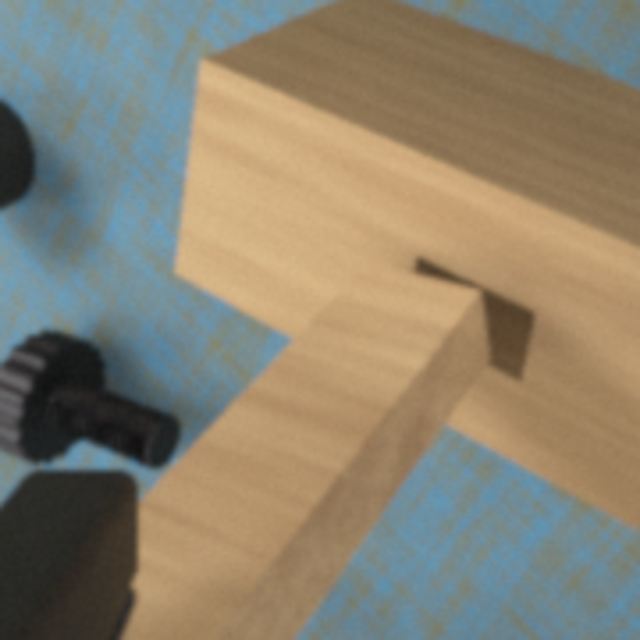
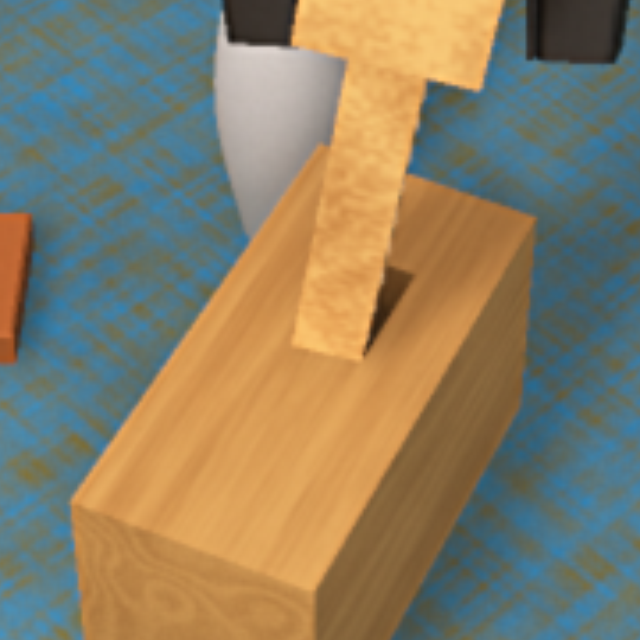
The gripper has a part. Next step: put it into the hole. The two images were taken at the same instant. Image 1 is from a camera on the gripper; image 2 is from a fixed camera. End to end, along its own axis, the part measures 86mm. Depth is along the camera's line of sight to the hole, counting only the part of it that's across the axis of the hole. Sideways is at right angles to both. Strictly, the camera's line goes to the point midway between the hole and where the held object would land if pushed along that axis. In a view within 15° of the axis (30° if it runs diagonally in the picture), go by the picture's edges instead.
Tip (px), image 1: (427, 309)
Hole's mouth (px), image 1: (468, 317)
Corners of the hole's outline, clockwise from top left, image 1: (417, 255), (536, 312), (521, 382), (405, 322)
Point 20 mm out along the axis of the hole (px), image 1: (385, 410)
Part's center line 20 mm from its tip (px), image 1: (334, 422)
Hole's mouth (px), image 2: (357, 303)
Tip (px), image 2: (339, 307)
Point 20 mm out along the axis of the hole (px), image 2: (359, 204)
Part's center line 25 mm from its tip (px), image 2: (364, 190)
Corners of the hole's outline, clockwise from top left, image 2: (351, 252), (415, 274), (364, 356), (298, 333)
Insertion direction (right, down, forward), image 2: [-0.11, 0.71, 0.70]
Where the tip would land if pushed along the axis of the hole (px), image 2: (338, 323)
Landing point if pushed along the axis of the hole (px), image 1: (439, 297)

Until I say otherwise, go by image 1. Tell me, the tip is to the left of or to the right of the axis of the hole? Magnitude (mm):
4.2 mm left

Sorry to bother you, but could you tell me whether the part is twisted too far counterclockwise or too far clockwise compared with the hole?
Counterclockwise

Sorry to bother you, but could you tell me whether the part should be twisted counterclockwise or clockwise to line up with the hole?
Clockwise

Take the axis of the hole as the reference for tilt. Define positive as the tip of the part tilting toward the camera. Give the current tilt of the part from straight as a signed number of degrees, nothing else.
7

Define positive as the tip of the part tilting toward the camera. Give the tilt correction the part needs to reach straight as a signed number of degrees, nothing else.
-7

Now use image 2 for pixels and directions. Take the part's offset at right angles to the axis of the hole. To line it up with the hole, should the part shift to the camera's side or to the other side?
the other side

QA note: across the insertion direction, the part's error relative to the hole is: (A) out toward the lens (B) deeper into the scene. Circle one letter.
A
